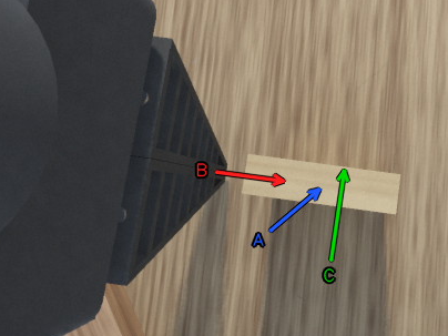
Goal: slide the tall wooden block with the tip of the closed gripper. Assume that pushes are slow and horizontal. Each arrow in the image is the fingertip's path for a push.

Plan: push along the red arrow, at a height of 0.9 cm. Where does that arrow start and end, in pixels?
From (216, 172) to (283, 181)

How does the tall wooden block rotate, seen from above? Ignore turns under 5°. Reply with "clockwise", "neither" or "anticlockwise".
neither
